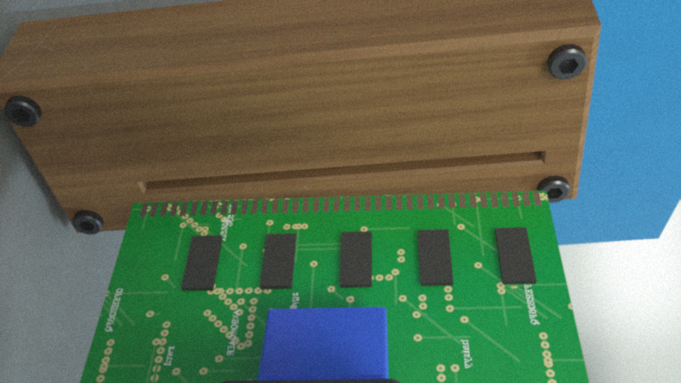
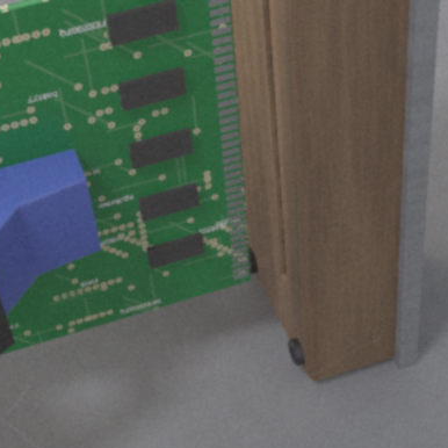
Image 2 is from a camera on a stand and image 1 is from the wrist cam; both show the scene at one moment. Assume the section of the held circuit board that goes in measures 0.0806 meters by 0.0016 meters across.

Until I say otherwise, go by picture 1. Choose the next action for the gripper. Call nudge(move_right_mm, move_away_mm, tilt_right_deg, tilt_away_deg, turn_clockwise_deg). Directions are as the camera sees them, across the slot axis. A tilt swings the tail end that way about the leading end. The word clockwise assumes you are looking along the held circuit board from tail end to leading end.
nudge(-0.2, 0.1, 0, 0, -4)
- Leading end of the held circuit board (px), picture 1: (335, 198)
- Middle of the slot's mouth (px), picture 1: (336, 173)
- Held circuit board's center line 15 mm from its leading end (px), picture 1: (333, 259)
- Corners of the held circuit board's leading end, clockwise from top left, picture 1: (142, 201), (536, 190), (535, 195), (144, 207)
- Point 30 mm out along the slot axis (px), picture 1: (330, 295)
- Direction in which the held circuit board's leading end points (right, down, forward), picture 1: [0.03, -0.73, 0.68]
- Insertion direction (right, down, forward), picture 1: [0.03, -0.73, 0.68]
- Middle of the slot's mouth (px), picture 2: (274, 130)
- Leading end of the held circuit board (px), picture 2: (240, 139)
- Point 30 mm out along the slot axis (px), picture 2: (127, 171)
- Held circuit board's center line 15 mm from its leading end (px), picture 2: (166, 159)
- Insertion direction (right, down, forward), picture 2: [0.94, -0.30, 0.18]
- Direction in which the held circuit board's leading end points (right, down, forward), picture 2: [0.94, -0.30, 0.18]
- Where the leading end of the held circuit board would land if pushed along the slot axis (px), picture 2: (274, 130)
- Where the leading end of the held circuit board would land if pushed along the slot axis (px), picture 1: (337, 173)
